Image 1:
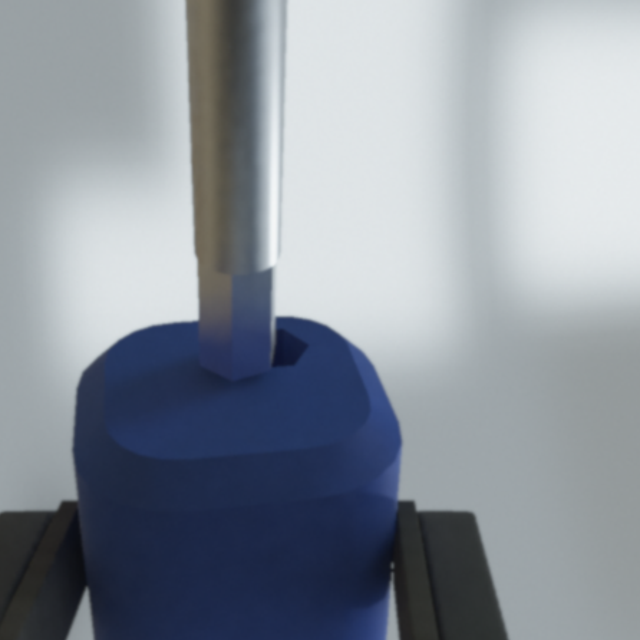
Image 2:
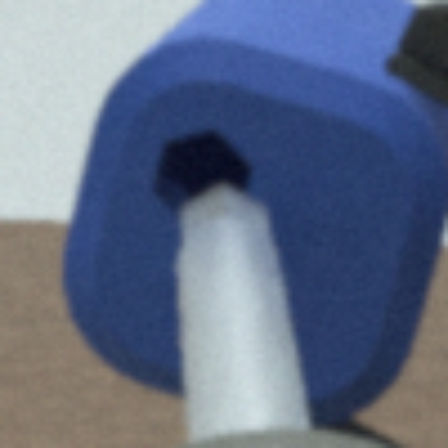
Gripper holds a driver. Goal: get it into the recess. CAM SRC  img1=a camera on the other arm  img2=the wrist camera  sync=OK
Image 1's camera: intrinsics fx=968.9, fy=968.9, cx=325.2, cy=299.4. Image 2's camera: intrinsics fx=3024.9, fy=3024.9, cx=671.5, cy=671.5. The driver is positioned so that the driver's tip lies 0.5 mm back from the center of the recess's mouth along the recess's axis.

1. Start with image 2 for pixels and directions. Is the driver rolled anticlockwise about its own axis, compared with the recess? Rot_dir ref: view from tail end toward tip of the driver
Yes
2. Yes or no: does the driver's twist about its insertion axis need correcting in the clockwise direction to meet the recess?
Yes
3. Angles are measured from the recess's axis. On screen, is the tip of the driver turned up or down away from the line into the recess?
up
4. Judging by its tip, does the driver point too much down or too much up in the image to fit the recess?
up
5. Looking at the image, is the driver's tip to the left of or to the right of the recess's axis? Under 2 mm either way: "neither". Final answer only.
neither
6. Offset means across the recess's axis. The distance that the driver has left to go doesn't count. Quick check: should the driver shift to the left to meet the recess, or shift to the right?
It should shift to the left.
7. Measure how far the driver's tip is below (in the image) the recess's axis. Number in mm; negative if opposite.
3
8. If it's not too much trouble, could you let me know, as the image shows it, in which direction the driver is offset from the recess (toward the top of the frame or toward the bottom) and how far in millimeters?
Toward the bottom of the frame, 3 mm
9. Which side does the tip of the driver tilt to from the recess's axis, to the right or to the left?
Left
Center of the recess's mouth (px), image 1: (267, 348)
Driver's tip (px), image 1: (237, 358)
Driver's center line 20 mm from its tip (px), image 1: (237, 121)
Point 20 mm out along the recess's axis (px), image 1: (267, 102)
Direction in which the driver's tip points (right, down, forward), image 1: [-0.05, 0.80, 0.59]
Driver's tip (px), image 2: (223, 229)
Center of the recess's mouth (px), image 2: (202, 179)
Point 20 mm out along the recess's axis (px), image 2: (158, 236)
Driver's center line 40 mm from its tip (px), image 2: (245, 404)
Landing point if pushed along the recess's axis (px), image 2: (224, 227)
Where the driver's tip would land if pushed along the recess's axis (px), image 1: (237, 364)
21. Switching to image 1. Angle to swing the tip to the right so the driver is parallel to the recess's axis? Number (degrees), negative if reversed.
1
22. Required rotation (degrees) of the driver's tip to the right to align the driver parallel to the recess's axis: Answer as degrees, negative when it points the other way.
1
